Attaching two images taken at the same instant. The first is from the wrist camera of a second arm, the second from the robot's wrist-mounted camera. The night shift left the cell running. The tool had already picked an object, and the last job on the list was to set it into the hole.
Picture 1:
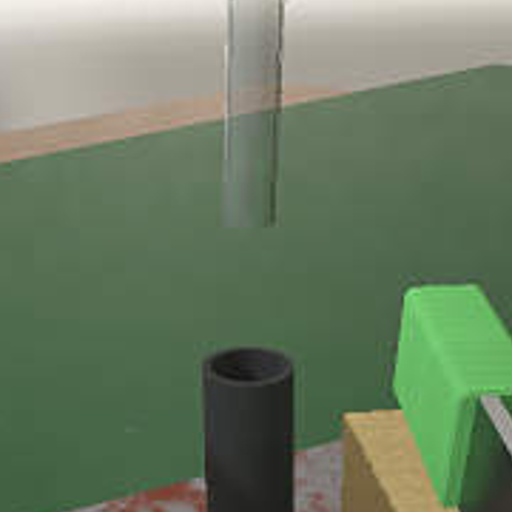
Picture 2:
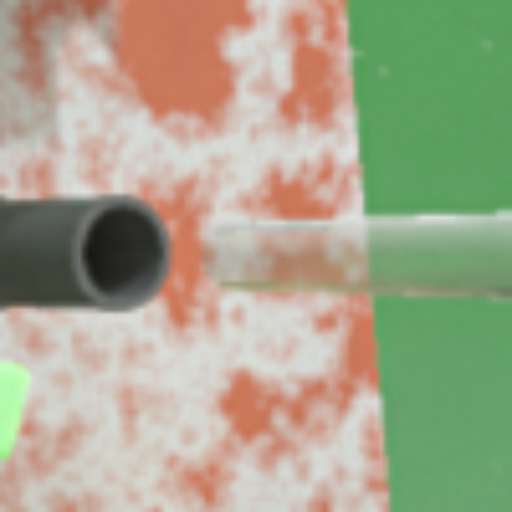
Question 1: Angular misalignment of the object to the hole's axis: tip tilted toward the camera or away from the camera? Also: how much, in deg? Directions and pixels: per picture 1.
7° away
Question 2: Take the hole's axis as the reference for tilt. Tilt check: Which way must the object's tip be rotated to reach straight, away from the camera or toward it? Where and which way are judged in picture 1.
The tip must be rotated 7° toward the camera.
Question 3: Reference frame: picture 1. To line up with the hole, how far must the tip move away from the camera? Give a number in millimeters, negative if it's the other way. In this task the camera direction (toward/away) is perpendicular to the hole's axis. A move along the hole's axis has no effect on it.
0.6
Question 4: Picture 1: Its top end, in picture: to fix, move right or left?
left
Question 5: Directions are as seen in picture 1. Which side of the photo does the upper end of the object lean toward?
The right.
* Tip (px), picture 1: (248, 219)
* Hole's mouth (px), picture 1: (247, 365)
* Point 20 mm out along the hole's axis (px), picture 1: (245, 255)
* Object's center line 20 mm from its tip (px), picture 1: (252, 101)
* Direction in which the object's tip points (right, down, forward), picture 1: [0.02, 0.91, 0.41]
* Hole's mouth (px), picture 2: (123, 253)
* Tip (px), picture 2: (232, 256)
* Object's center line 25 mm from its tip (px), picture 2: (335, 256)
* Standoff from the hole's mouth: 26.4 mm
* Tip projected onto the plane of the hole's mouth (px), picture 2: (118, 256)
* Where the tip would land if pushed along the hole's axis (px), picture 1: (251, 366)
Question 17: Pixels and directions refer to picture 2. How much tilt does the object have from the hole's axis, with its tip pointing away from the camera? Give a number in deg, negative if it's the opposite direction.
7
